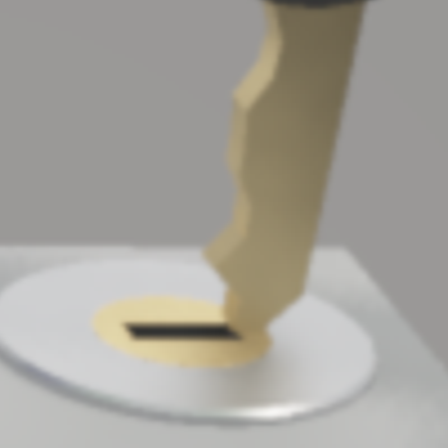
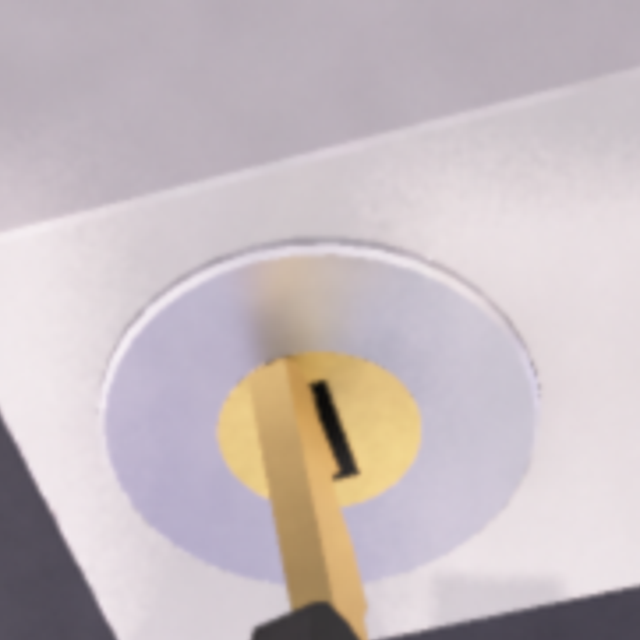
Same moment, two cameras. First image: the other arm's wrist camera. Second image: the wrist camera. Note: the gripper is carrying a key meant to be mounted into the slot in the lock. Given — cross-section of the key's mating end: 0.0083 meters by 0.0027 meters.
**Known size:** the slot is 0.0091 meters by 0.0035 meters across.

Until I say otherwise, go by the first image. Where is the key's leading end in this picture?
(242, 322)

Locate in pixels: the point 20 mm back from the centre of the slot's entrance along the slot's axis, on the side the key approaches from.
(213, 88)

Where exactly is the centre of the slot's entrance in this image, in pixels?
(182, 331)

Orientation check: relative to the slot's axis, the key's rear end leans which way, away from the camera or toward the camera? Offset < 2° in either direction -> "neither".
toward

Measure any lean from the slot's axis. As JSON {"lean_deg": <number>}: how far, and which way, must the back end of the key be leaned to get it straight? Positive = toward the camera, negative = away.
{"lean_deg": -7}

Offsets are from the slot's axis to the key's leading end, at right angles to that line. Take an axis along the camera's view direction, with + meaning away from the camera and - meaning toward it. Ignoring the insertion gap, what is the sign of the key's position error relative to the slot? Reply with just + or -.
+

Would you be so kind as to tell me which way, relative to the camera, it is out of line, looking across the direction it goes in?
Away from the camera

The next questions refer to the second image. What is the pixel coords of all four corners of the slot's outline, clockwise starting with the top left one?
(276, 389), (325, 378), (360, 474), (313, 485)

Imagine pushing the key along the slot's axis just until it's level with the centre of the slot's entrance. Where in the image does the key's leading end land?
(285, 380)

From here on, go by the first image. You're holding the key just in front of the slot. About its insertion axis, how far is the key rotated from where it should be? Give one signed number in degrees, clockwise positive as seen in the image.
-7°

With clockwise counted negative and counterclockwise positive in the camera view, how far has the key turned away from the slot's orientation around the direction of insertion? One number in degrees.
+7°

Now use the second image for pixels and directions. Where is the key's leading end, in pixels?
(285, 383)

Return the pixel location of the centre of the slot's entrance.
(319, 433)

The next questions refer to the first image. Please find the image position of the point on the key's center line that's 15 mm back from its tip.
(276, 154)

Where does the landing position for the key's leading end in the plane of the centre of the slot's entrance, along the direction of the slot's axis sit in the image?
(241, 326)

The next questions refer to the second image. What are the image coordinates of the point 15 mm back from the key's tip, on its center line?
(314, 526)
